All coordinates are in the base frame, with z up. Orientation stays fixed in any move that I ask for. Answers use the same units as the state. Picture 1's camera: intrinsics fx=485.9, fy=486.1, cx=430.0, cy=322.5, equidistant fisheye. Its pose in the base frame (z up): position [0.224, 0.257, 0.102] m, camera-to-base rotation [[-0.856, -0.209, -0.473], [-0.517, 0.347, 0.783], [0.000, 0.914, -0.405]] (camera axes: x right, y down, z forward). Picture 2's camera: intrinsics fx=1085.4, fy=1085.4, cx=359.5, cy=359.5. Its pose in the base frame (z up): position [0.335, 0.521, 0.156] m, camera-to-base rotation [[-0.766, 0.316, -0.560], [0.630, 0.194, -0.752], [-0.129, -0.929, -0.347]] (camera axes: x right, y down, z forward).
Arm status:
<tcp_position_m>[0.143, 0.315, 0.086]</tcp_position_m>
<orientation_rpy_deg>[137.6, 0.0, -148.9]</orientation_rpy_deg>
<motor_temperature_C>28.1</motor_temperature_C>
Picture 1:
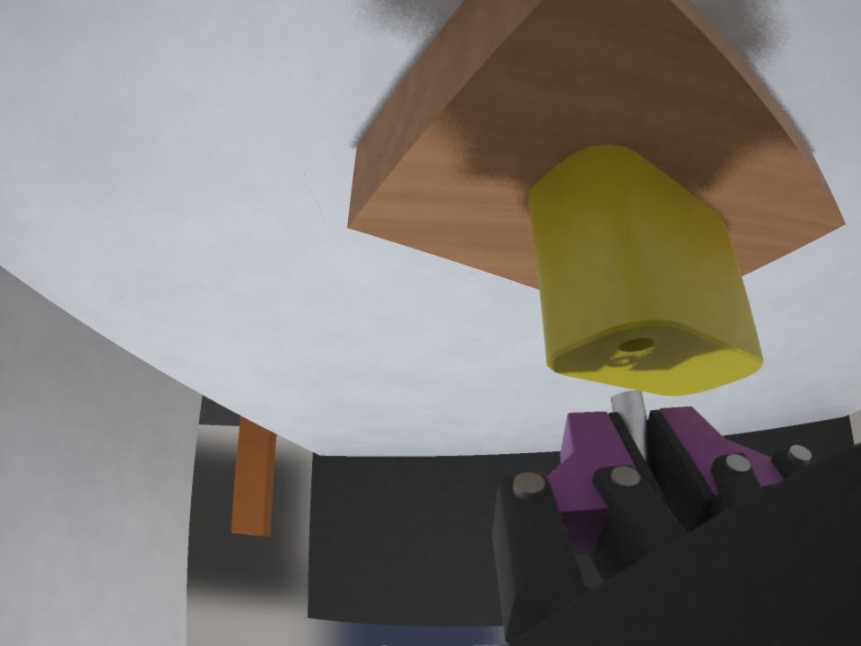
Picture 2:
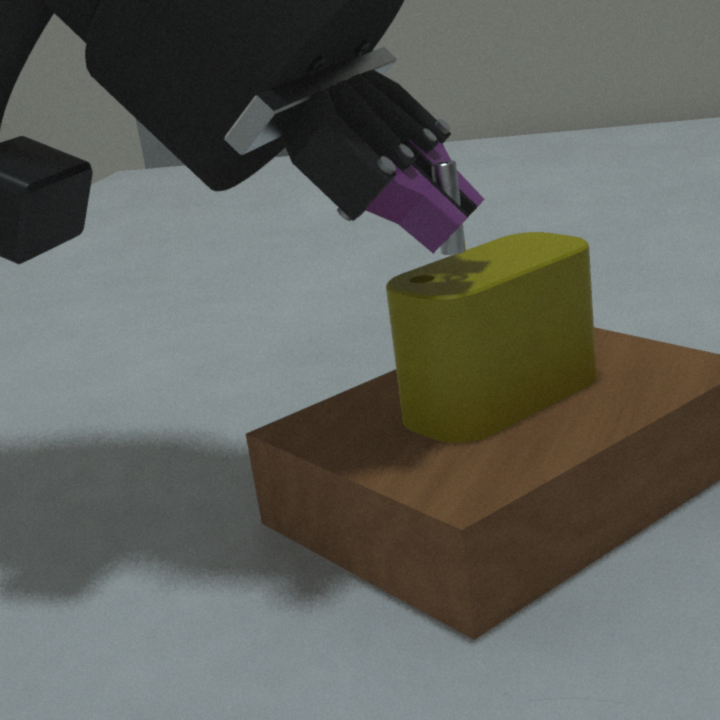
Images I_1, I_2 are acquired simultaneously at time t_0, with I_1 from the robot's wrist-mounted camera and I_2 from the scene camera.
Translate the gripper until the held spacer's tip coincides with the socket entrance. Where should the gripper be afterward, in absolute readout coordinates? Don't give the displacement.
[0.148, 0.307, 0.079]
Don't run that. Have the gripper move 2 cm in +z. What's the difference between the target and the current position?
[0.000, 0.000, 0.020]
